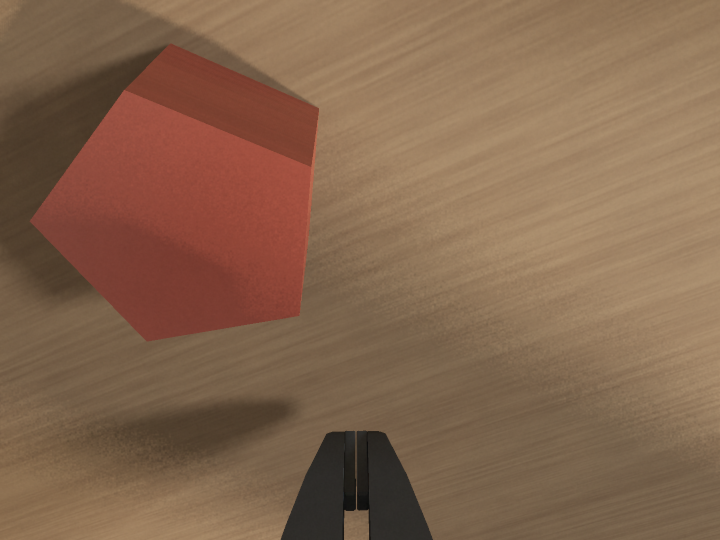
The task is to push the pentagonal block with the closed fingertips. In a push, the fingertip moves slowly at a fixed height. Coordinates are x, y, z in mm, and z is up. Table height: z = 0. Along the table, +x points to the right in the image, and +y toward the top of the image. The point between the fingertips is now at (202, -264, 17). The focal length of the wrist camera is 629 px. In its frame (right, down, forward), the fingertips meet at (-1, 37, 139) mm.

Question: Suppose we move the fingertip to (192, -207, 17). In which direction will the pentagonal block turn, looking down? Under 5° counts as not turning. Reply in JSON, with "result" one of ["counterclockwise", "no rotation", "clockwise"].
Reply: {"result": "counterclockwise"}

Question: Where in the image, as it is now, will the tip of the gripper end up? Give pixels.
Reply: (298, 205)

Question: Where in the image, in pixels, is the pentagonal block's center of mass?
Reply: (200, 198)
